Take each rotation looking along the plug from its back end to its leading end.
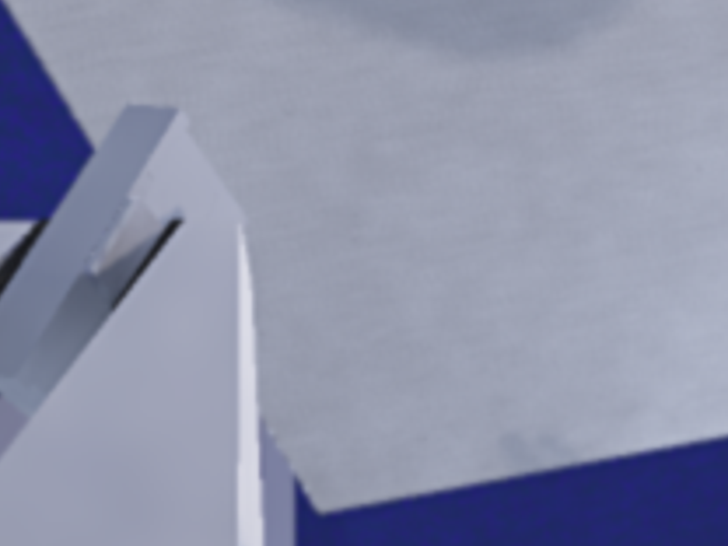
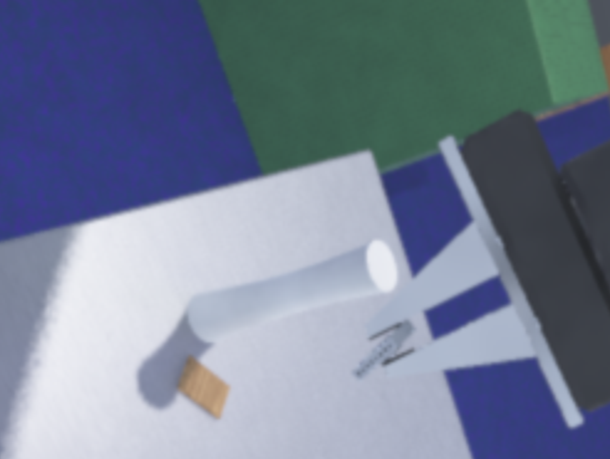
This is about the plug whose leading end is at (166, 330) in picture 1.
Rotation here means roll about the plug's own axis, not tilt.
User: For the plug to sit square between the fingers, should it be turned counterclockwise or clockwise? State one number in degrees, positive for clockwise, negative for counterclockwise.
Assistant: -14

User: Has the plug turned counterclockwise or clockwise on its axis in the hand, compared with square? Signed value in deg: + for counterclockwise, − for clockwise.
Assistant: -14
